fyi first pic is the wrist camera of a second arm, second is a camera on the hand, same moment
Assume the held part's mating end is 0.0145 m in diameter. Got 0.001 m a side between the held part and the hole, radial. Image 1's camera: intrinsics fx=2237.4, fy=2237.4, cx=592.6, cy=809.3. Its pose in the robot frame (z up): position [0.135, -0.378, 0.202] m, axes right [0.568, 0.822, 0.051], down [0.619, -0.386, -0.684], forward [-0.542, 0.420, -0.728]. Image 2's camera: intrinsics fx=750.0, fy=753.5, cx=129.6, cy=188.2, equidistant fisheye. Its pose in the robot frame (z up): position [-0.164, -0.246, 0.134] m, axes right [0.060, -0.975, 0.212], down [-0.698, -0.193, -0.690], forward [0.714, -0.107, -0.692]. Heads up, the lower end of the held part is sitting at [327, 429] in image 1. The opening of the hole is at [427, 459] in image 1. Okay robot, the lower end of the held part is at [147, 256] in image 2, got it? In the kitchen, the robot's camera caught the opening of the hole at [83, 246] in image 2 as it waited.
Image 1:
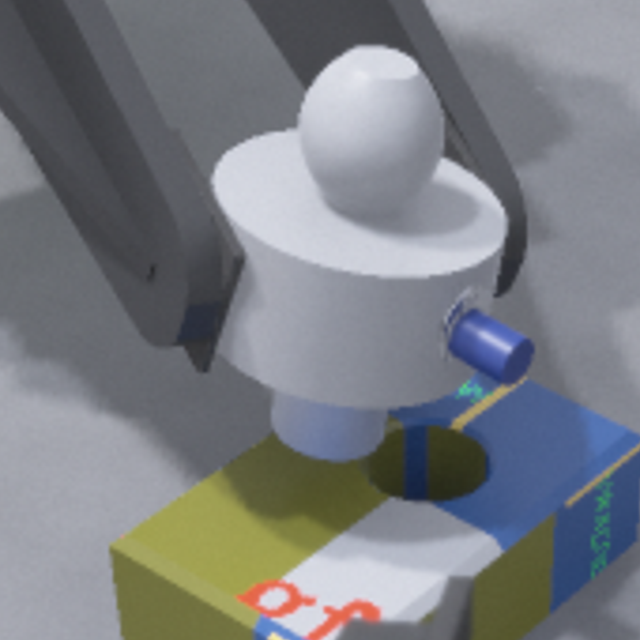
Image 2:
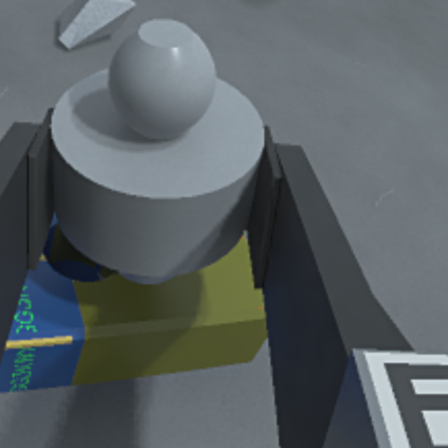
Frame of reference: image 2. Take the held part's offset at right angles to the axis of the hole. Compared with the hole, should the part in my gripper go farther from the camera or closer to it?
It should go farther from the camera.
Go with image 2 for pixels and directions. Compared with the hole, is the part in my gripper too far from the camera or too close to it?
It's too close to the camera.
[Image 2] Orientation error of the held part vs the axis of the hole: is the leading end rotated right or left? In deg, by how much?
10° right
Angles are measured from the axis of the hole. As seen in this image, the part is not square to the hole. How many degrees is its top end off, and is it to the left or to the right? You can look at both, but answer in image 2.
10 degrees, to the left
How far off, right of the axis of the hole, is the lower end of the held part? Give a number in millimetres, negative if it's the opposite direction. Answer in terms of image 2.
13
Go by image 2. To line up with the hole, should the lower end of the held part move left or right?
left
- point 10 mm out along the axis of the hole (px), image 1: [427, 396]
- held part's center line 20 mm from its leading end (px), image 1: [347, 292]
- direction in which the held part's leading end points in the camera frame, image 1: [-0.20, 0.73, 0.65]
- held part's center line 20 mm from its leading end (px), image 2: [153, 179]
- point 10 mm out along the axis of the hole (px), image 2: [91, 213]
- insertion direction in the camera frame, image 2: [-0.21, 0.69, 0.69]
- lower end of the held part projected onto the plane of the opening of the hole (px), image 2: [140, 276]
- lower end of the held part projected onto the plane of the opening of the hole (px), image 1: [328, 468]
